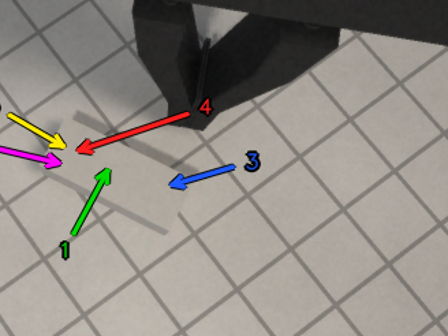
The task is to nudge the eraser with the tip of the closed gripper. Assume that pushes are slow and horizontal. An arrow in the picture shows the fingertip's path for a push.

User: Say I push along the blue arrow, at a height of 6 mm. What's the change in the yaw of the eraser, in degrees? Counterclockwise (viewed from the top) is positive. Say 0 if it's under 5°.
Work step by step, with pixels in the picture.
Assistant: The push goes from [233, 166] to [172, 184].
In the picture, it goes mostly left.
The center of mass is at [116, 176].
The push's line passes below the center of mass.
Pushing left, below the center of mass, turns it clockwise.
Answer: -13
